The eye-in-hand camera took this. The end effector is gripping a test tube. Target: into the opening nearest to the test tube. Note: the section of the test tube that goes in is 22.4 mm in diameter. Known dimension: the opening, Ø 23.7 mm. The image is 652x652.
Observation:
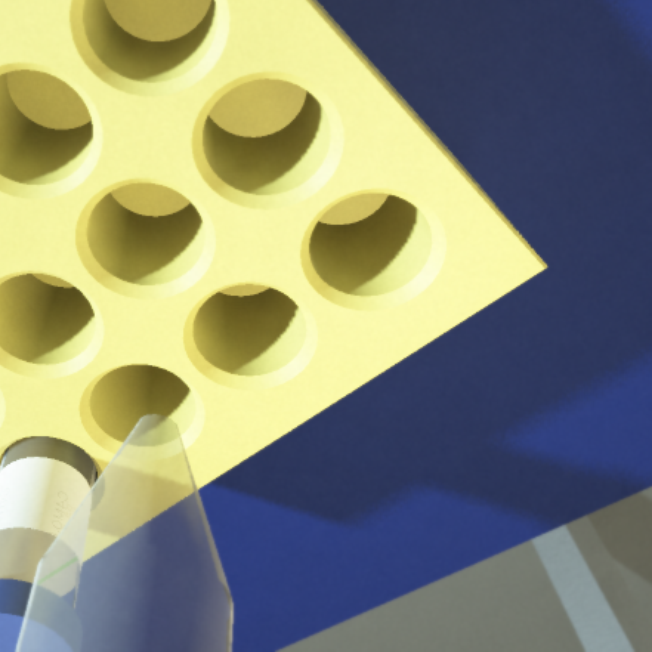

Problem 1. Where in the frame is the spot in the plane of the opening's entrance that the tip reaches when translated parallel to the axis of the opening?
x=168, y=252

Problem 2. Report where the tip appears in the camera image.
x=158, y=426

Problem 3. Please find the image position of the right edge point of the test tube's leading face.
x=178, y=430

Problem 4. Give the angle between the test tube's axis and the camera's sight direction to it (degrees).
58°

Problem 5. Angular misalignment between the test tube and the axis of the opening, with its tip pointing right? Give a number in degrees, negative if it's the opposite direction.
+4

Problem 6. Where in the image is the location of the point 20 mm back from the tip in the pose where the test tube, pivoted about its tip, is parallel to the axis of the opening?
x=149, y=573

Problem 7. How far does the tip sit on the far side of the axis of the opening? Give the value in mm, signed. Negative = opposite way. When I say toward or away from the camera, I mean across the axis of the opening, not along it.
+2

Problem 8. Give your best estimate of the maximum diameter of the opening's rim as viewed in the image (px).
120 px

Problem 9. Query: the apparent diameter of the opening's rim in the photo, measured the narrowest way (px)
103 px

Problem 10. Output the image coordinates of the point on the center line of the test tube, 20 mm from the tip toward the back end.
x=133, y=591

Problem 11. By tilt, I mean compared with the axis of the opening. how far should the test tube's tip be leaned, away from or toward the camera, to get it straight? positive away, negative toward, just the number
+11°

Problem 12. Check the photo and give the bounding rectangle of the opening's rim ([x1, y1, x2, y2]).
[85, 187, 205, 291]

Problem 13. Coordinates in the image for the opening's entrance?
x=145, y=241
